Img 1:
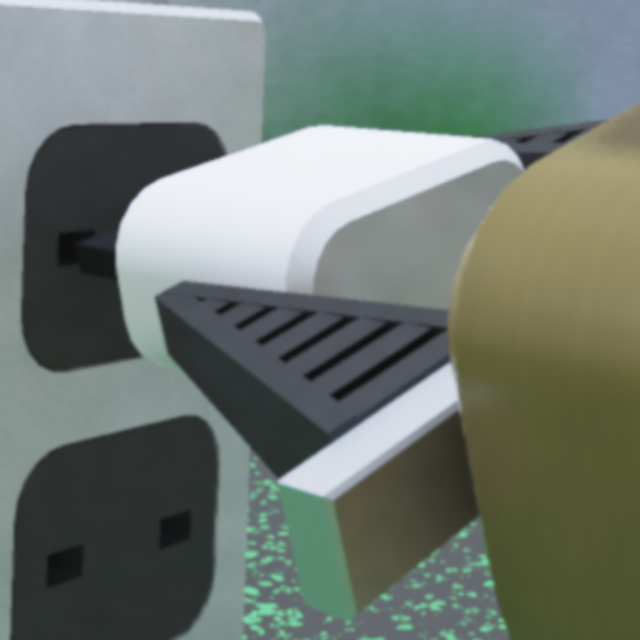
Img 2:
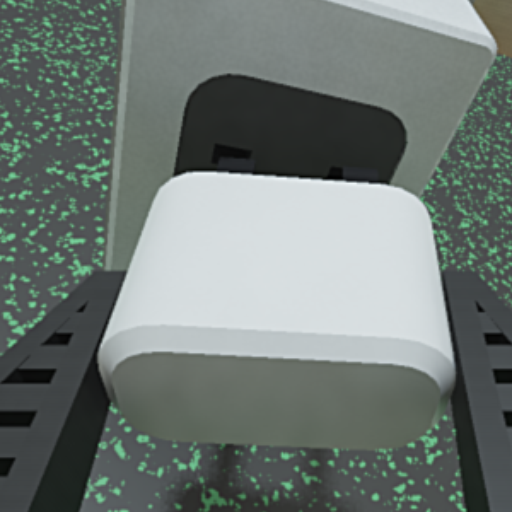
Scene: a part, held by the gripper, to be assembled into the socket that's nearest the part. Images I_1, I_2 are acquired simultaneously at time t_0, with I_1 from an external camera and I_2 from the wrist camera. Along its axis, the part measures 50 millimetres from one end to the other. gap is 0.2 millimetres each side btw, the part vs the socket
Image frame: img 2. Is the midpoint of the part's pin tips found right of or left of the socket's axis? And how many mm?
1.7 mm right
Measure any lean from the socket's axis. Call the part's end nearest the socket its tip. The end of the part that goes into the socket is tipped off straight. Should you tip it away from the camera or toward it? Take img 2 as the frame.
toward
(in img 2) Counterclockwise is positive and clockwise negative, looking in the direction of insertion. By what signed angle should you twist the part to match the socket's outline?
-14°
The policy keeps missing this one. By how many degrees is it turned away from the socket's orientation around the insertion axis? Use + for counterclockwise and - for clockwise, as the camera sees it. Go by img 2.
14°
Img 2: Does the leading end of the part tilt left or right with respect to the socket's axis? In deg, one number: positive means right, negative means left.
8
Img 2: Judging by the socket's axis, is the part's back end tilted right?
no
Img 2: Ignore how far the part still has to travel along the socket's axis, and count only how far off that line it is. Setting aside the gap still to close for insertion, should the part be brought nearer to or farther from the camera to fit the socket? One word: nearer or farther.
farther
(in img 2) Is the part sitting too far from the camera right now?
No
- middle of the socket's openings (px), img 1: (133, 241)
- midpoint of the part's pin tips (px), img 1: (157, 227)
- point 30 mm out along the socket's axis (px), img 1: (307, 265)
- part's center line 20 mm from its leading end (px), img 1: (257, 243)
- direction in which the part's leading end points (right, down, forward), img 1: [-0.71, -0.04, 0.70]
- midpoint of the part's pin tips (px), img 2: (298, 170)
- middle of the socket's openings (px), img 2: (289, 167)
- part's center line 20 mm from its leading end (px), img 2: (292, 244)
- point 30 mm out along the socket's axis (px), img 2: (304, 286)
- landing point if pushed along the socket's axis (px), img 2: (297, 158)
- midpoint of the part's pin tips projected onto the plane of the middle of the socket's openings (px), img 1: (138, 224)
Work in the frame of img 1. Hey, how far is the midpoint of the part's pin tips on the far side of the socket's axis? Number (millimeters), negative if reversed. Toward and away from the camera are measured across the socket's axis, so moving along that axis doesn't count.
0.5
